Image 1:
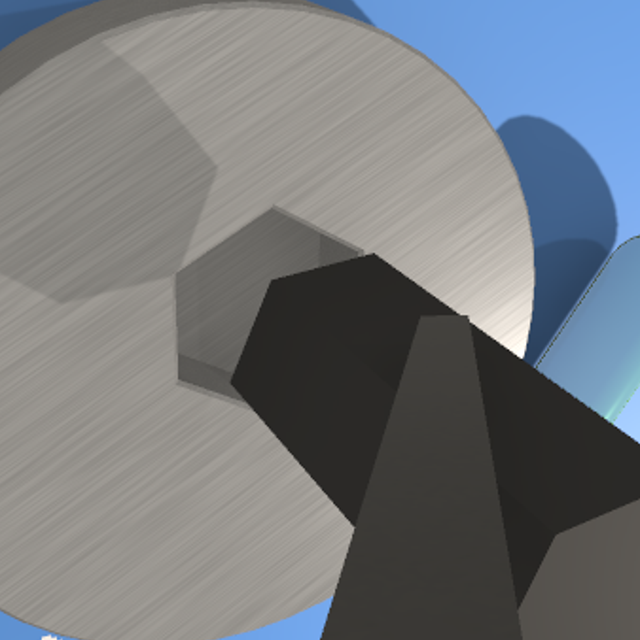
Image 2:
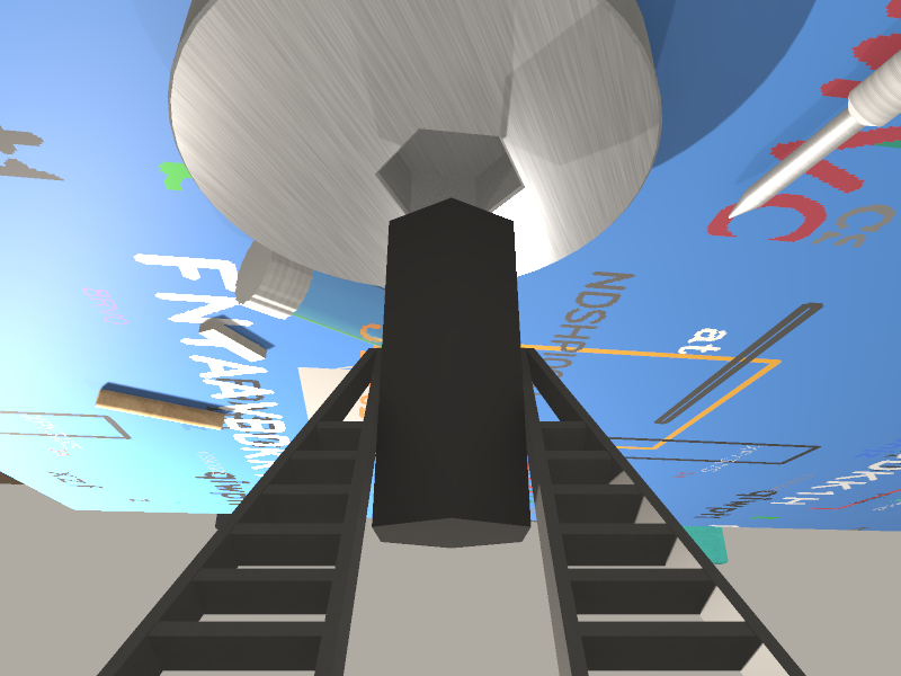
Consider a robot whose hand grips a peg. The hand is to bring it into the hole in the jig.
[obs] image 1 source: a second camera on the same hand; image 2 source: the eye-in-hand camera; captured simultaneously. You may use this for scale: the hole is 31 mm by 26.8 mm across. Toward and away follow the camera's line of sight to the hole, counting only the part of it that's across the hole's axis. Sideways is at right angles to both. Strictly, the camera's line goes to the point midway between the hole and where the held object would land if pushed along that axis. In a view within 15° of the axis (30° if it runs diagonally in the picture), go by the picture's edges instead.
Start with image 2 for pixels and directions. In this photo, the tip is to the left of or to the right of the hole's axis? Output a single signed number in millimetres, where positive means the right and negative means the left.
0.1
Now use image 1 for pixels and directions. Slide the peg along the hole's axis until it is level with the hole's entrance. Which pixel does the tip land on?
[287, 311]
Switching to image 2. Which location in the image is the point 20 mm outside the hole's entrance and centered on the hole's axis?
[450, 259]
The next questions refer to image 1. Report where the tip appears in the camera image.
[332, 351]
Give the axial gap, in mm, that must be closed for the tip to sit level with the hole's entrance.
14.2 mm
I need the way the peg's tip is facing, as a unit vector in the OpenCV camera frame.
[-0.52, -0.43, 0.74]
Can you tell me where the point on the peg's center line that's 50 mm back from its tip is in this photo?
[560, 563]
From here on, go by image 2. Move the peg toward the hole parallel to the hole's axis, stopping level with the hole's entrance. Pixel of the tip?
[451, 188]
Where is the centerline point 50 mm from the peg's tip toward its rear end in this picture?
[451, 484]
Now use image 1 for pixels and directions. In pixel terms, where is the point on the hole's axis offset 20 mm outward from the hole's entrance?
[335, 376]
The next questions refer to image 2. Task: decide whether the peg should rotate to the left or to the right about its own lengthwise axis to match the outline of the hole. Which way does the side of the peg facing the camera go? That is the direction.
left
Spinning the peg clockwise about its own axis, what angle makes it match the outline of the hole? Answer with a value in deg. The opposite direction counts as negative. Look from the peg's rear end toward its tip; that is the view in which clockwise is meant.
-22
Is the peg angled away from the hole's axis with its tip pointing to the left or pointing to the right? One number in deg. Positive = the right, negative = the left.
0
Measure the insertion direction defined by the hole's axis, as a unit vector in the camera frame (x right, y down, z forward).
[0.00, -0.89, 0.46]
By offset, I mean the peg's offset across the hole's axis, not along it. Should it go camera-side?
Yes.
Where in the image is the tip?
[451, 242]
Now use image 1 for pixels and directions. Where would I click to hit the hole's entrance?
[272, 316]
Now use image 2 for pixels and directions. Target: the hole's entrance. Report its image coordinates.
[451, 180]
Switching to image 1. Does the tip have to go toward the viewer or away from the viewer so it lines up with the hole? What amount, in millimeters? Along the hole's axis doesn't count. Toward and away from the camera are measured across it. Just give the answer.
toward, 1.3 mm
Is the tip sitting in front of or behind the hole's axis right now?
behind
